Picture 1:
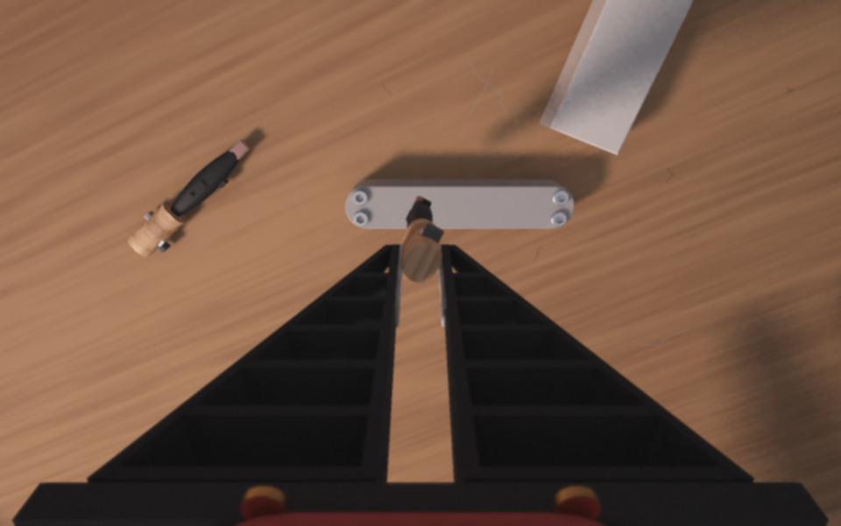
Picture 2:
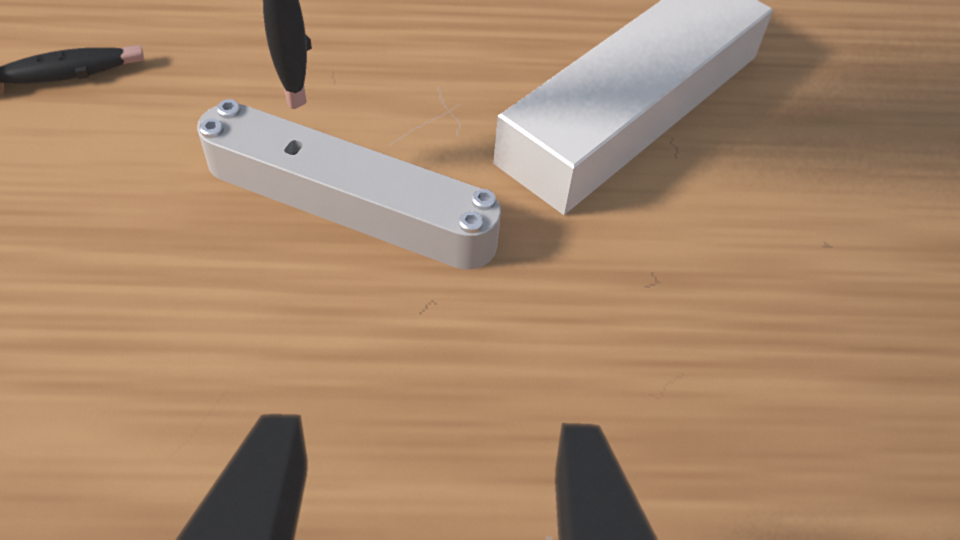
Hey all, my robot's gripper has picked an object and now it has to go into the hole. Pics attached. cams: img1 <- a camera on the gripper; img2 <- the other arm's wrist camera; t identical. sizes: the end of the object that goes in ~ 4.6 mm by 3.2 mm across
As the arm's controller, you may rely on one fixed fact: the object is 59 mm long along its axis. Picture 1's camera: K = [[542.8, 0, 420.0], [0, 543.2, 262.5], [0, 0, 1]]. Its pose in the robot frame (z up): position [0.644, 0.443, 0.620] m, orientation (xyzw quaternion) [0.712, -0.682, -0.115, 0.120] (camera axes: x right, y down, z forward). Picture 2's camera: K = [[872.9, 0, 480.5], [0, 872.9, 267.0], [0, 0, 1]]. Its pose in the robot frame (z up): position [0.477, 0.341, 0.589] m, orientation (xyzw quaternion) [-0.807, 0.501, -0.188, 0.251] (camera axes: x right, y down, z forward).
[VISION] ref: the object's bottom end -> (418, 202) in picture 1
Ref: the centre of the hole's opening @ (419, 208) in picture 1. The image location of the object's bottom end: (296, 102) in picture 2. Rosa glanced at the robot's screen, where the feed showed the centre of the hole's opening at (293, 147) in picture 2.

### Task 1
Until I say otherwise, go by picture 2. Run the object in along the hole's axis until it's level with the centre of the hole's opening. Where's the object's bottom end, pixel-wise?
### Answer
(301, 135)
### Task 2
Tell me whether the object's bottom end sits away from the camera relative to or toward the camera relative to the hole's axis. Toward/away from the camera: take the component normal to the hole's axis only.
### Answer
Away
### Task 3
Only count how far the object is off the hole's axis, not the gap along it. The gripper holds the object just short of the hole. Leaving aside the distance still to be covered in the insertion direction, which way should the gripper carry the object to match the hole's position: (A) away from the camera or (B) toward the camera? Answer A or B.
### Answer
B
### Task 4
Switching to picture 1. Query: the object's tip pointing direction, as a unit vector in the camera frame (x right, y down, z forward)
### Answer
[-0.01, -0.35, 0.94]
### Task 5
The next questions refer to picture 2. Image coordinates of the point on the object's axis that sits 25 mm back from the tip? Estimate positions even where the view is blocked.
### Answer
(283, 20)
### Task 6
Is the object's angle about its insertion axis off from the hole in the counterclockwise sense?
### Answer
No.
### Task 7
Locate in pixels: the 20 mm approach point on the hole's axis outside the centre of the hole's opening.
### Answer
(283, 86)
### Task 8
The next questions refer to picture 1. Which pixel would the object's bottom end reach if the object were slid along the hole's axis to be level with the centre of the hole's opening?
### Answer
(418, 195)
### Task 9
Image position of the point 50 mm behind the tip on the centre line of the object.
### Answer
(421, 251)
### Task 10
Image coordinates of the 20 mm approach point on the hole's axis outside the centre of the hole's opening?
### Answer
(419, 222)
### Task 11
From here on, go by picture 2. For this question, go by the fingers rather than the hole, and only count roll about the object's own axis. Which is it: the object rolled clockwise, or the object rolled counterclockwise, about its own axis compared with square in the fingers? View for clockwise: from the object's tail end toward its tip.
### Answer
Clockwise
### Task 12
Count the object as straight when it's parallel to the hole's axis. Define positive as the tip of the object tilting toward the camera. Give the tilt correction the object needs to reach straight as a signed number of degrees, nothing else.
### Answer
2
